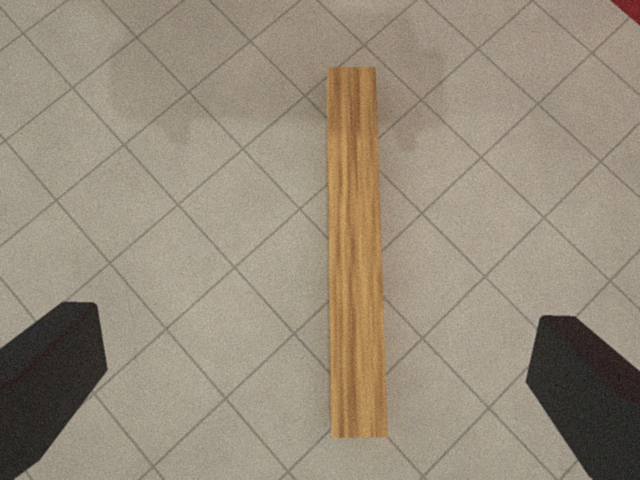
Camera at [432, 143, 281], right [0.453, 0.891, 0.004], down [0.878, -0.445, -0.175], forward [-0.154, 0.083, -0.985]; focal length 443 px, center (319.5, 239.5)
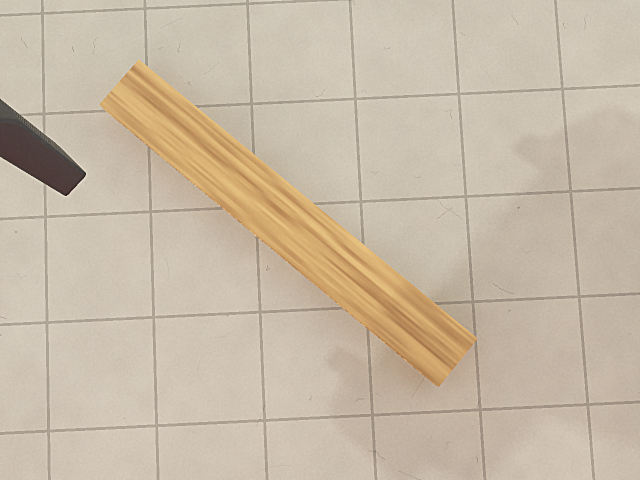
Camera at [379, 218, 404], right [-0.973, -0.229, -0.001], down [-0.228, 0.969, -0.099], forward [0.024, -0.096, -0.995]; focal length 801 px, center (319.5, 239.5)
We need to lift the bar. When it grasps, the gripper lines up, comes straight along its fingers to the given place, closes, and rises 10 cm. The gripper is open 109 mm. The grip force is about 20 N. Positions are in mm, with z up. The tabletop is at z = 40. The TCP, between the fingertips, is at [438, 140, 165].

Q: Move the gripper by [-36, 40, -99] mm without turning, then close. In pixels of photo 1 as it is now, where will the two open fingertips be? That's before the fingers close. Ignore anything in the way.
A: [246, 226] and [467, 232]

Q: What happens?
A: The fingers miss it, and close on air.
